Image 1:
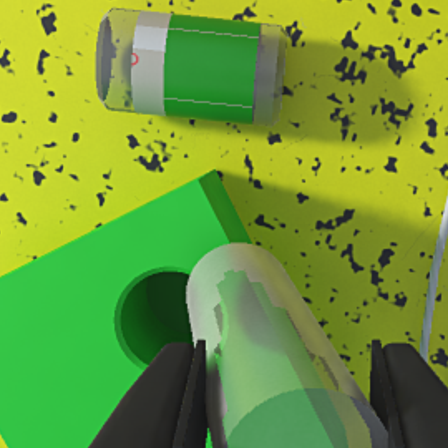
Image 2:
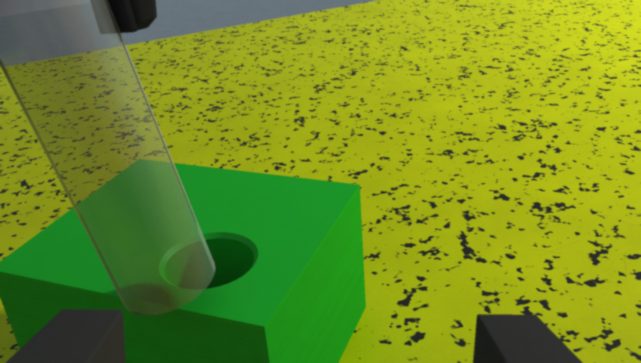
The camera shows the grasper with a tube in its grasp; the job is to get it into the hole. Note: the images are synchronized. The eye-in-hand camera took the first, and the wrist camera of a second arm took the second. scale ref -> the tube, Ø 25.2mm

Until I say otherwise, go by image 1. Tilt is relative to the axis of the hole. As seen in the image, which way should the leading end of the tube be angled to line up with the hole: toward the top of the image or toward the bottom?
bottom

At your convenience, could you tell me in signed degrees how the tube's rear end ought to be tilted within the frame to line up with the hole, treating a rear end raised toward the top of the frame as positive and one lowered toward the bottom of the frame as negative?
+4.4°

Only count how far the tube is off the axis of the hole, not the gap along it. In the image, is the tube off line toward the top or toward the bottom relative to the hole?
Toward the top

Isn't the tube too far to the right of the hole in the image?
Yes

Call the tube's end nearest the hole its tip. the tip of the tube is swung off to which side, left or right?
left

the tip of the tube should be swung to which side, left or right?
right

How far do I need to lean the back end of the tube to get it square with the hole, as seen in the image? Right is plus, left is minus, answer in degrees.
-8.7°
